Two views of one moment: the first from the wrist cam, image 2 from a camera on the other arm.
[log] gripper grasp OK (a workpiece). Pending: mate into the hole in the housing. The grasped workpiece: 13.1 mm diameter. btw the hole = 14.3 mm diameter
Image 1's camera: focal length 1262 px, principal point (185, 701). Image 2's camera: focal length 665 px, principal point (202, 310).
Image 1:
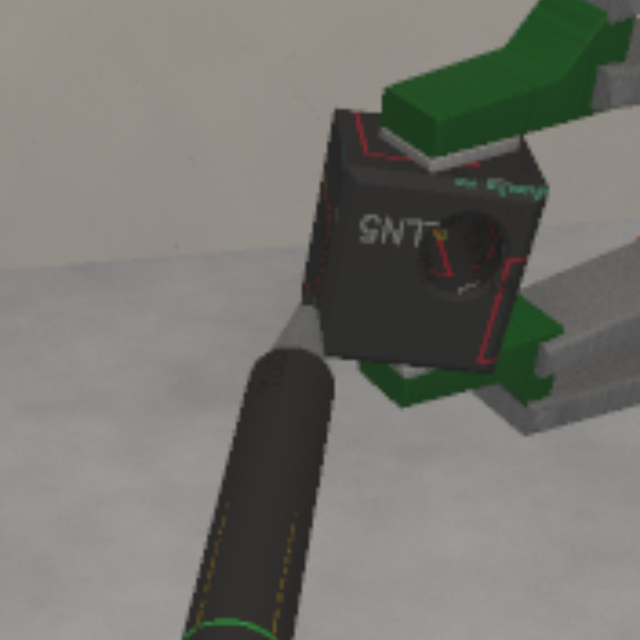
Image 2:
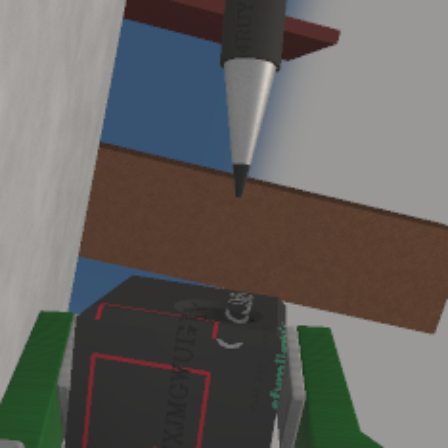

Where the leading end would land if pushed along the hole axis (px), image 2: (226, 283)
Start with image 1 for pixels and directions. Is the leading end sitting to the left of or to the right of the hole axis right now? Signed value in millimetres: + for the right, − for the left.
-26
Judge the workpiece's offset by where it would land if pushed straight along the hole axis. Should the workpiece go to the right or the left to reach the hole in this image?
The right
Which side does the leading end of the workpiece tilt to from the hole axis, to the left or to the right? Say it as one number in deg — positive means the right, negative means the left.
+9.6
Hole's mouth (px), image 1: (463, 257)
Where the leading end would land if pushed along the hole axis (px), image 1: (304, 244)
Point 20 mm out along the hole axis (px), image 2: (234, 201)
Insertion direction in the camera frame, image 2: [-0.13, 0.97, 0.23]
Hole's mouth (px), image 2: (218, 310)
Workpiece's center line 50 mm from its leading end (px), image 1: (273, 472)
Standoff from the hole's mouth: 19 mm
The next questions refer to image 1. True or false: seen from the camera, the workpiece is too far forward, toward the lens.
True
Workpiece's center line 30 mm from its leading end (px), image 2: (250, 56)
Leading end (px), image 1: (310, 294)
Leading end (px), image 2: (238, 197)
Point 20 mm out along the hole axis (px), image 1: (481, 309)
